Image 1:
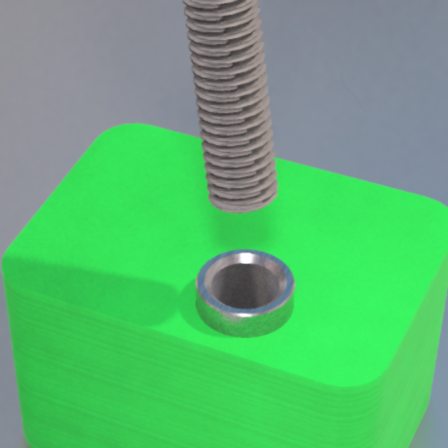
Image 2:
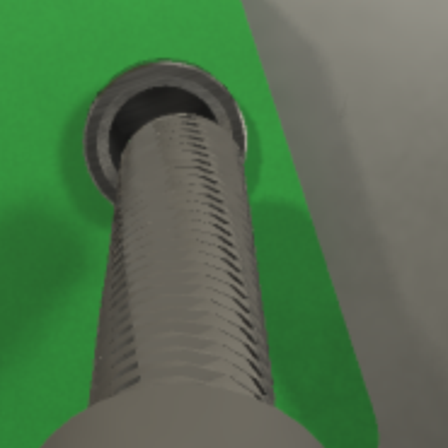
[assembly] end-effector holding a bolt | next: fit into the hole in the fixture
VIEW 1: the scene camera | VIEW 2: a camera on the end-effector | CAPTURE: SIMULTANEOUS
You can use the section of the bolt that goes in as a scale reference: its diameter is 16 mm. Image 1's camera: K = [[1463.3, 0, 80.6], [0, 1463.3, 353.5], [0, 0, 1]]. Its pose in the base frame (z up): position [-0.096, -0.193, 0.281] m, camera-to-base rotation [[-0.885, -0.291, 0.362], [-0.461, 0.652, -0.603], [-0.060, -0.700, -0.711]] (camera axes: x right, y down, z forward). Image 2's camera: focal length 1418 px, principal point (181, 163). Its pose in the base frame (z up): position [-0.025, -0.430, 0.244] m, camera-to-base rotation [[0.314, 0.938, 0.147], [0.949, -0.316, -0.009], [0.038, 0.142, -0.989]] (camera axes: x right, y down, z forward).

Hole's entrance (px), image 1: (245, 280)
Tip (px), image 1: (243, 196)
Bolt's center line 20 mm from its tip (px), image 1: (234, 117)
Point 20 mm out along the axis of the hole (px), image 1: (247, 216)
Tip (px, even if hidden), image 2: (181, 171)
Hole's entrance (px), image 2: (165, 143)
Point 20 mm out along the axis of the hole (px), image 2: (169, 163)
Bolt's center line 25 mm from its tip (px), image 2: (181, 247)
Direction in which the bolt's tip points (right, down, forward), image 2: [0.00, -0.33, 0.94]
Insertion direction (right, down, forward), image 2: [-0.04, -0.14, 0.99]
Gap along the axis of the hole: 26.8 mm
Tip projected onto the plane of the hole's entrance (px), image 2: (174, 143)
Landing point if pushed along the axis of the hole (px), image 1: (241, 283)
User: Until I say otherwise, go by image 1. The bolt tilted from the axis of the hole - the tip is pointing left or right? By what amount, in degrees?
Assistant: 7° right
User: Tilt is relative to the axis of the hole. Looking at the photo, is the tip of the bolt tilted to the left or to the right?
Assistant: To the right.
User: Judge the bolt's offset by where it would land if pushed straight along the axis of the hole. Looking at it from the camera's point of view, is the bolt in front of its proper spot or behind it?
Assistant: front
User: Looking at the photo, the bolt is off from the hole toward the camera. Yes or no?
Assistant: Yes
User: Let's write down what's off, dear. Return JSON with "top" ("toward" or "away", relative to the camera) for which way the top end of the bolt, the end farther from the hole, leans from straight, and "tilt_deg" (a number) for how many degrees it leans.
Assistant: {"top": "away", "tilt_deg": 9}
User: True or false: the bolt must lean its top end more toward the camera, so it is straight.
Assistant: True
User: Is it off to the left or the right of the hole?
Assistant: left
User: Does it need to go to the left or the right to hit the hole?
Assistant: right
